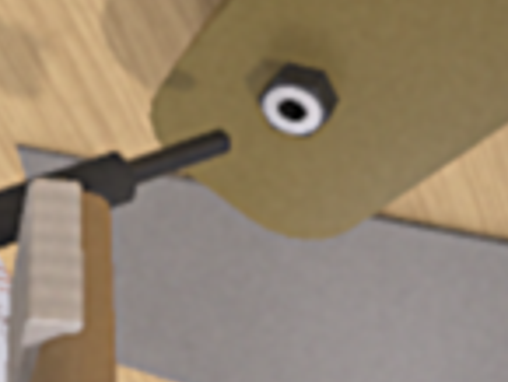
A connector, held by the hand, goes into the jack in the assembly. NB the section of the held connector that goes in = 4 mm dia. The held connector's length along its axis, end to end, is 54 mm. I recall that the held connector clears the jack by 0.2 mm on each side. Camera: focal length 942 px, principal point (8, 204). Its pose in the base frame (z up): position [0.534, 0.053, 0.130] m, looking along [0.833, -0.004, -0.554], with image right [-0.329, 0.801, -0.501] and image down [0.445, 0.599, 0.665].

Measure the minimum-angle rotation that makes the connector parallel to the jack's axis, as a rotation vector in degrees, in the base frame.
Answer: [-31, -7, 0]

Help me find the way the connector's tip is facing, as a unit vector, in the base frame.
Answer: [-0.12, 0.52, -0.85]

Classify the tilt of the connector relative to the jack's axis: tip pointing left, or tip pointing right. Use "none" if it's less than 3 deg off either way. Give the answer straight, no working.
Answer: right

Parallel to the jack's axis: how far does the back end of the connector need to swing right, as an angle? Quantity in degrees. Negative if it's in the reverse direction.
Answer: 32

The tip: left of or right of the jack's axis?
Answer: left

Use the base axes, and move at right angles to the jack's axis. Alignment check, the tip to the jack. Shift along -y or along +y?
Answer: +y

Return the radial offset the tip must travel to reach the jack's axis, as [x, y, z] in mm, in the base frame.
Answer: [-6.3, 4.9, 0.0]

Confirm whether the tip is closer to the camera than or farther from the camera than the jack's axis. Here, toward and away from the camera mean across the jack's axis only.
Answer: farther

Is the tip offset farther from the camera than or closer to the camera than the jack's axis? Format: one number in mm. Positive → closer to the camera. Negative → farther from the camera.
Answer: -5
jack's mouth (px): (292, 110)
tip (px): (225, 139)
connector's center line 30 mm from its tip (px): (44, 203)
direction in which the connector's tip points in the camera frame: [0.88, -0.31, 0.36]
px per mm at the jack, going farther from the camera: 5.3
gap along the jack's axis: 6 mm
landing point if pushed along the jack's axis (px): (241, 113)
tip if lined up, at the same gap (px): (277, 138)
